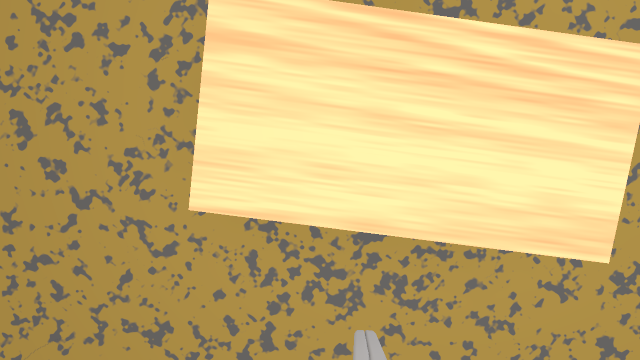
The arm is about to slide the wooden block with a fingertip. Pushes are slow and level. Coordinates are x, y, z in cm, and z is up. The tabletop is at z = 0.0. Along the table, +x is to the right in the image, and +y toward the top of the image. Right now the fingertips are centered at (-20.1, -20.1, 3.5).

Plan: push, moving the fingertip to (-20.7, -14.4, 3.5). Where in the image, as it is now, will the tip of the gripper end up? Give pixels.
(344, 155)

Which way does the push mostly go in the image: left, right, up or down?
up

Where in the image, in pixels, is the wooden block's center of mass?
(392, 130)

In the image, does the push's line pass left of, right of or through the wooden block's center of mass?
Left of it

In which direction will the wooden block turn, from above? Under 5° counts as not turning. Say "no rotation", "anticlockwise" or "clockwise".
clockwise

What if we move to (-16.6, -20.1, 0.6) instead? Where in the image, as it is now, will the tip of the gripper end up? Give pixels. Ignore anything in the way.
(442, 297)
